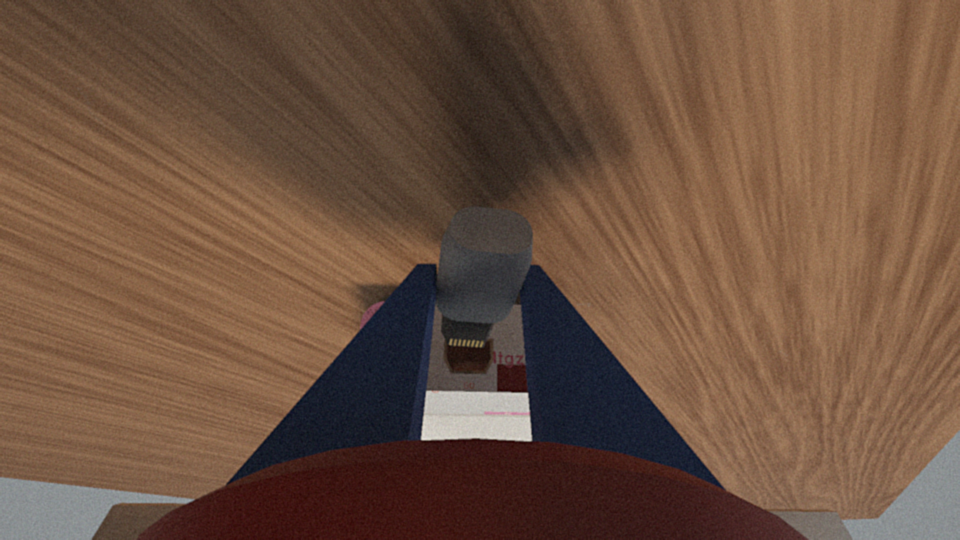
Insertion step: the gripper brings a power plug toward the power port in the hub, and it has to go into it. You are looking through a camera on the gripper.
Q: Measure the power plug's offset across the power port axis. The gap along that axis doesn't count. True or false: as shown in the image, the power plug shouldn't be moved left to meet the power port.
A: True

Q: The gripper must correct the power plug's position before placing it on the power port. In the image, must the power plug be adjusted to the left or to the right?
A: To the right

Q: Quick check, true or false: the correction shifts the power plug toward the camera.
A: False

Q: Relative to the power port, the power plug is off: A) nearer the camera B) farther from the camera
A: A

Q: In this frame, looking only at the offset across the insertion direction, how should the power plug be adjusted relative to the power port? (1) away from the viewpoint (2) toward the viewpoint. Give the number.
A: 1

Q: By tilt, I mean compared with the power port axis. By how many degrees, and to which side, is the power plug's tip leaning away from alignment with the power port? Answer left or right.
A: 6 degrees, left
